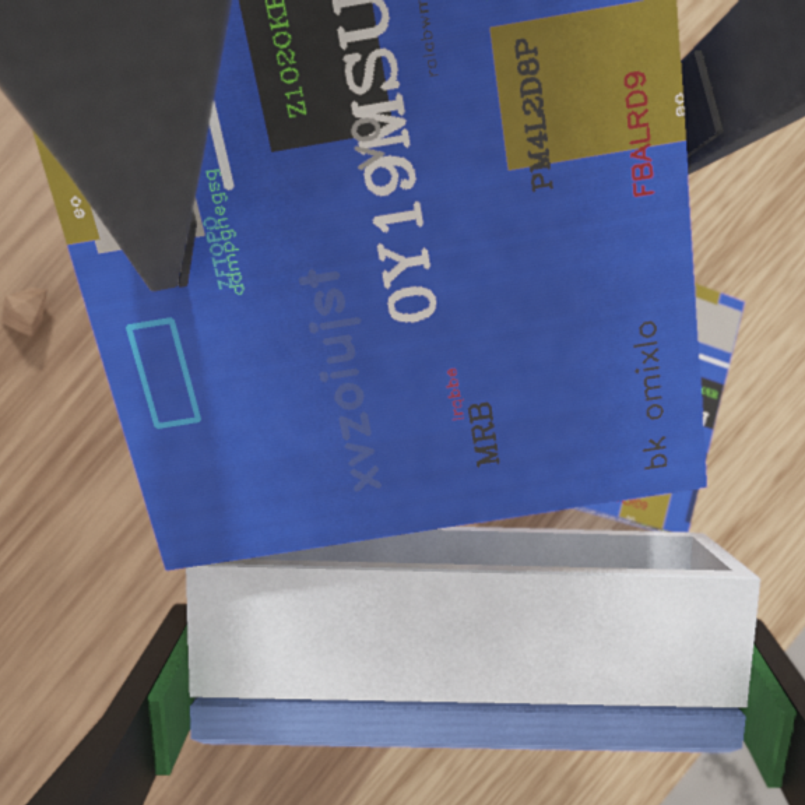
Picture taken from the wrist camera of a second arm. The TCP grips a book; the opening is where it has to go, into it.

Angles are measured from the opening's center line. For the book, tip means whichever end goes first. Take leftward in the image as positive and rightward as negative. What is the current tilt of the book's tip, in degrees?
-11°
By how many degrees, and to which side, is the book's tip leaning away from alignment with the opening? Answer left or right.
11 degrees, right
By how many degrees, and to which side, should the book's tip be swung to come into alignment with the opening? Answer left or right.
11 degrees, left
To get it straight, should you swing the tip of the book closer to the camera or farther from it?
closer
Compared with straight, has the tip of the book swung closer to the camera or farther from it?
farther
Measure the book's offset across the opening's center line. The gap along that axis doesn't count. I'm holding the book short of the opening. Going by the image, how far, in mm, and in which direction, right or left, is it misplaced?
7.0 mm, left
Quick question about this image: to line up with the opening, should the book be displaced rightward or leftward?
It should be displaced rightward.
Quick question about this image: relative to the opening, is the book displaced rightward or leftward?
It's displaced leftward.
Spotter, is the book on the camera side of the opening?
Yes
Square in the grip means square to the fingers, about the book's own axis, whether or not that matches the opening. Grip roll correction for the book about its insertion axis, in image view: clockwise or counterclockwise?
counterclockwise
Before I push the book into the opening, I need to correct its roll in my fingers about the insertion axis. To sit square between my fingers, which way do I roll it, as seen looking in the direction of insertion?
Counterclockwise
